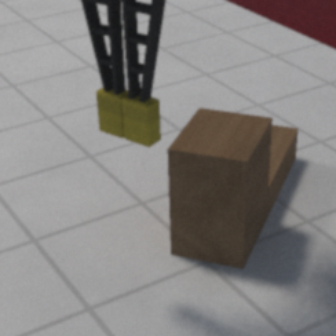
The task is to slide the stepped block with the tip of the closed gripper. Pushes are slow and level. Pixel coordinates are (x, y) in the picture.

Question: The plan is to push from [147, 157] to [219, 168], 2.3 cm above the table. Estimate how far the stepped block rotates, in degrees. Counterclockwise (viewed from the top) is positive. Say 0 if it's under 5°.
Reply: 0
